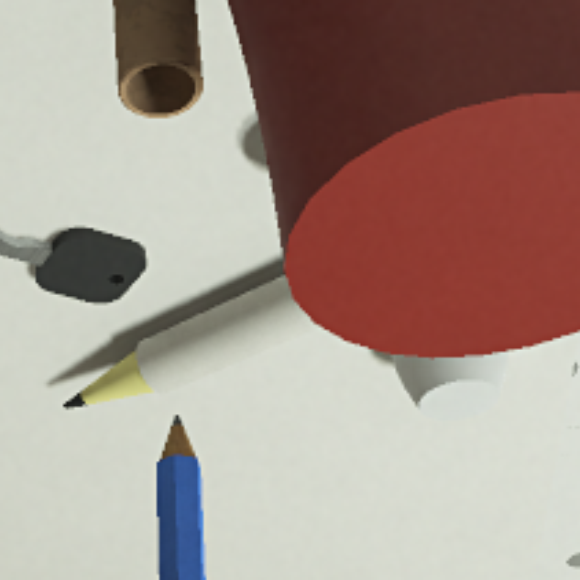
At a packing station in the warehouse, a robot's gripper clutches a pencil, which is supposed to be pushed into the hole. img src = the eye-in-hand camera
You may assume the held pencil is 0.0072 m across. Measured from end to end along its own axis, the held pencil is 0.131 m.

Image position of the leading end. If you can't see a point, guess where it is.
[177, 416]
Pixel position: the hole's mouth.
[160, 90]
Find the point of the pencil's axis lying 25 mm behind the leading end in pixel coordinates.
[181, 563]
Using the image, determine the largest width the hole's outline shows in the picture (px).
70 px
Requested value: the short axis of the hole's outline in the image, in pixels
49 px
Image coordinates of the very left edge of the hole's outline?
[125, 93]
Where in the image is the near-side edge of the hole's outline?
[159, 65]
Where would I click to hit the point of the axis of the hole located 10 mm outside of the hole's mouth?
[163, 134]
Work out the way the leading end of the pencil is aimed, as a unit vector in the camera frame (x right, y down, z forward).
[-0.02, -0.89, 0.46]
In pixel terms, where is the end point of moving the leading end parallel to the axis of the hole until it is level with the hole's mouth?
[154, 79]
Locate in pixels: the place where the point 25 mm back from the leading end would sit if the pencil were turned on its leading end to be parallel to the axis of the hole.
[187, 565]
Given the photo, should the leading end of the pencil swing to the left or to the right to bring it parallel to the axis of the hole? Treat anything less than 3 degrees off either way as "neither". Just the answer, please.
neither
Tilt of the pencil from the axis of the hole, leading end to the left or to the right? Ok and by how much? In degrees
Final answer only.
Right, 2 degrees
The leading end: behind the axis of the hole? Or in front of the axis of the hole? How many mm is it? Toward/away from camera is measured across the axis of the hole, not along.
In front, 2.9 mm
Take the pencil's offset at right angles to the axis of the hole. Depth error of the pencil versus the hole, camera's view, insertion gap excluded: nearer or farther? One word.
nearer
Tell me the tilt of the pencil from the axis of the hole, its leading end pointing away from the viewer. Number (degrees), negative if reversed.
2
